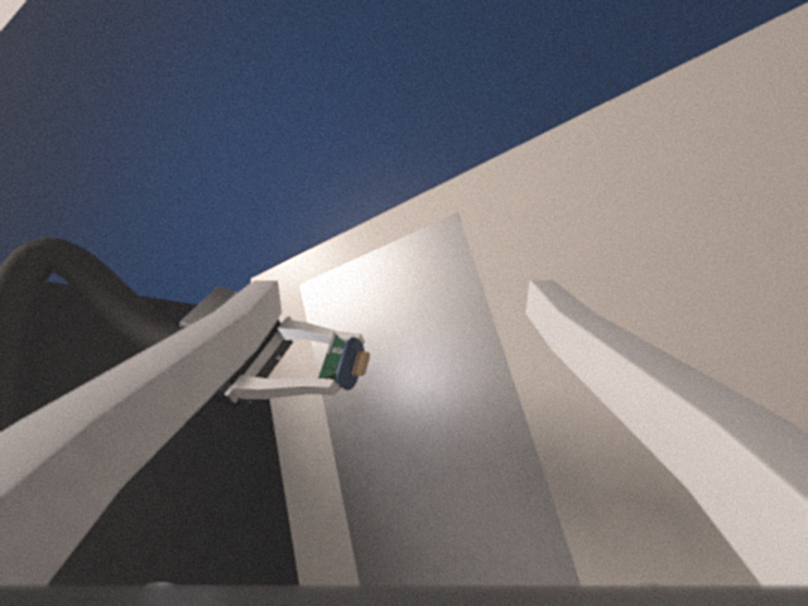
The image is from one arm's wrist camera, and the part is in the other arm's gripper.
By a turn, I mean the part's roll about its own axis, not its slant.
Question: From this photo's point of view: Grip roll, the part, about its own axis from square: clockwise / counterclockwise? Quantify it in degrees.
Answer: 18 degrees counterclockwise
